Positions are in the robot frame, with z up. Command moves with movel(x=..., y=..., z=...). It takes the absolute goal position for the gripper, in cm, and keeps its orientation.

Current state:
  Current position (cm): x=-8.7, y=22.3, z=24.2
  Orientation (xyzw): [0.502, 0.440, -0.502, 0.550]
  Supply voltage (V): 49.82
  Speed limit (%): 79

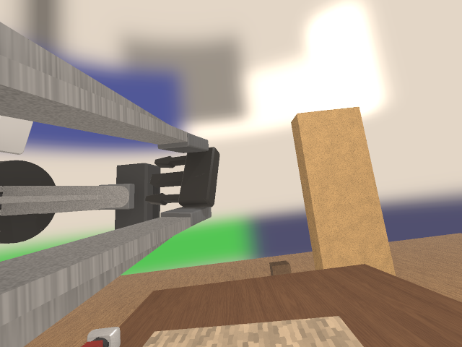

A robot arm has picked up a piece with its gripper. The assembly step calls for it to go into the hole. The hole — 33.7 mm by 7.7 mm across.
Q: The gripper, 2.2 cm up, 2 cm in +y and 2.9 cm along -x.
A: movel(x=-11.6, y=24.3, z=26.4)
